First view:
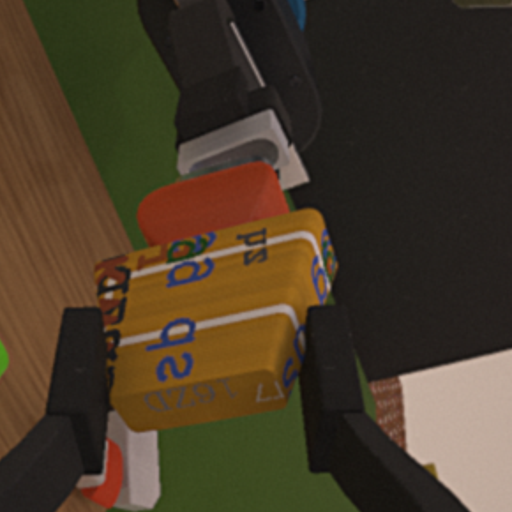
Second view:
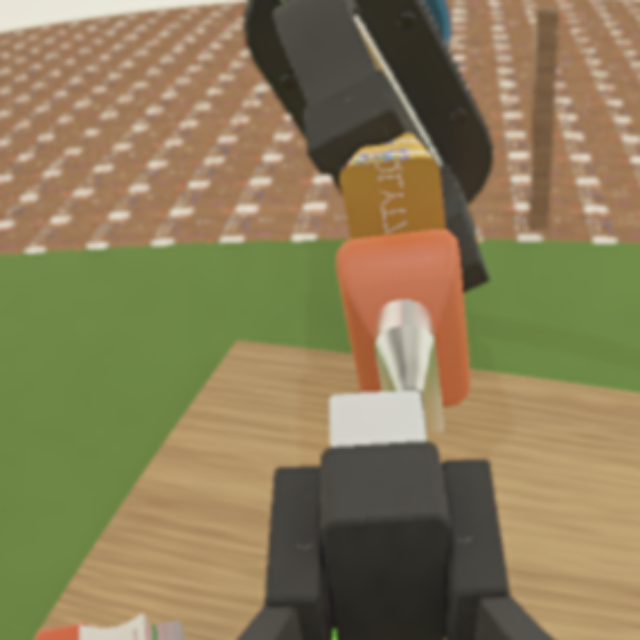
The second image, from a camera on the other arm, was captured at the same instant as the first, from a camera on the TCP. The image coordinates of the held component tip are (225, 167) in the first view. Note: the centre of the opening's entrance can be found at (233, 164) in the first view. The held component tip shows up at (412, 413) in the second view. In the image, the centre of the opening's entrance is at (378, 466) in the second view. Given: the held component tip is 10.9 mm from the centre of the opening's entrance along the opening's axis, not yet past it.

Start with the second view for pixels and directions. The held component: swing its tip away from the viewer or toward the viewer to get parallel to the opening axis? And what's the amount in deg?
2° away
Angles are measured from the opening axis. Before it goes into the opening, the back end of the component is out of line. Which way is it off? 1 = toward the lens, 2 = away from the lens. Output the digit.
2
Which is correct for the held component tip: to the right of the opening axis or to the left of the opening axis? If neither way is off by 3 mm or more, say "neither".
Right
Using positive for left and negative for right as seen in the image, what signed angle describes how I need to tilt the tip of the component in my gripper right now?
-2°
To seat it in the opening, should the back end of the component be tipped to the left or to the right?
left
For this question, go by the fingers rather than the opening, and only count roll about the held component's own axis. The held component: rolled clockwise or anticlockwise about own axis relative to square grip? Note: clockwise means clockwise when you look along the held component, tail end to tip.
Anticlockwise
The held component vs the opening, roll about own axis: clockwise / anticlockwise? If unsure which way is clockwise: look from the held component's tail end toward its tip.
Clockwise
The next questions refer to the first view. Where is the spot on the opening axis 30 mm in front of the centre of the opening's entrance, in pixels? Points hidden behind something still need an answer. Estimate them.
(232, 229)
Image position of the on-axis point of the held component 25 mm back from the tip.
(218, 222)
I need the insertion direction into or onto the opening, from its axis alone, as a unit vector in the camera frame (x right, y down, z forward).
[0.01, -0.71, 0.71]
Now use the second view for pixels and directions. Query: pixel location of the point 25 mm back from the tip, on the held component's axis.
(406, 325)
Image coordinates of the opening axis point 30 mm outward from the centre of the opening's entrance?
(368, 346)
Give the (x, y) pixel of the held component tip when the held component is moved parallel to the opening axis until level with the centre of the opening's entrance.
(418, 461)
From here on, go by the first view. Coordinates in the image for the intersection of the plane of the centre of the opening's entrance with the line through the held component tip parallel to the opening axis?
(225, 146)
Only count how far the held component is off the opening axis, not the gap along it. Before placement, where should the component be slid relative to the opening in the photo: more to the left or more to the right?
It should be slid more to the right.
